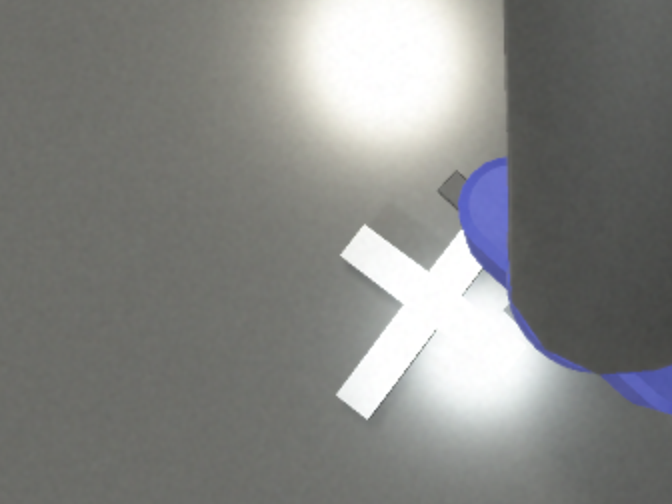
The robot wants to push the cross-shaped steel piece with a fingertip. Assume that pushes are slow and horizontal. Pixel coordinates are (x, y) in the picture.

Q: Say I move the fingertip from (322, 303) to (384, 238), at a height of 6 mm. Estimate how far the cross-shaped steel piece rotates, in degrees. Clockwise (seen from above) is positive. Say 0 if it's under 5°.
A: 25
